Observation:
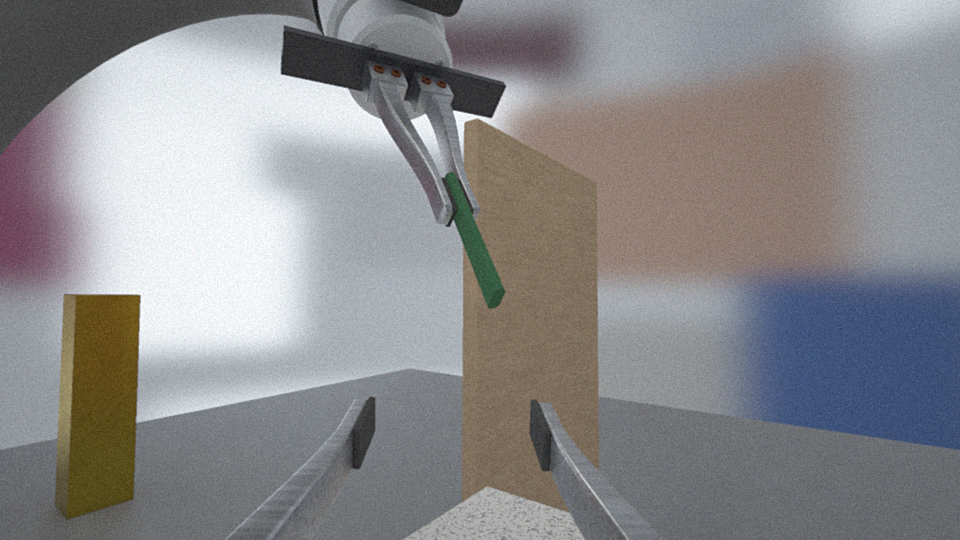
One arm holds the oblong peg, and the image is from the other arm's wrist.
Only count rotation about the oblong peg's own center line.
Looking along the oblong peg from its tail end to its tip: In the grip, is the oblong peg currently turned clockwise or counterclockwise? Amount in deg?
Clockwise, 7°
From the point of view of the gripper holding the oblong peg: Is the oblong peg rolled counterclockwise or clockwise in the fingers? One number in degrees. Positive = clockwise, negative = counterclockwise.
7
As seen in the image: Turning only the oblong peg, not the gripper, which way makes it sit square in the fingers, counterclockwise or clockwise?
Clockwise
